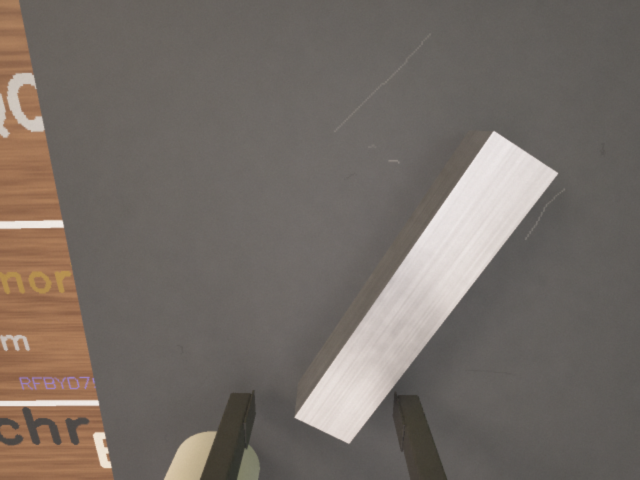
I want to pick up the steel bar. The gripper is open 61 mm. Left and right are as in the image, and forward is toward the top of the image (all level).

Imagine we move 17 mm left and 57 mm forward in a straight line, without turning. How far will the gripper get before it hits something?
About 15 mm
